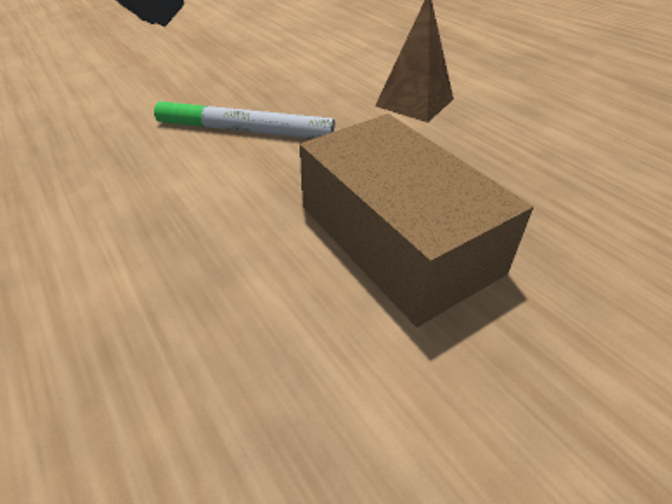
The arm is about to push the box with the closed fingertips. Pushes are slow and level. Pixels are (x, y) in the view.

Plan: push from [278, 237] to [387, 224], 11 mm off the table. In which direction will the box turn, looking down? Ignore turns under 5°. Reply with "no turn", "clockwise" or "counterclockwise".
no turn
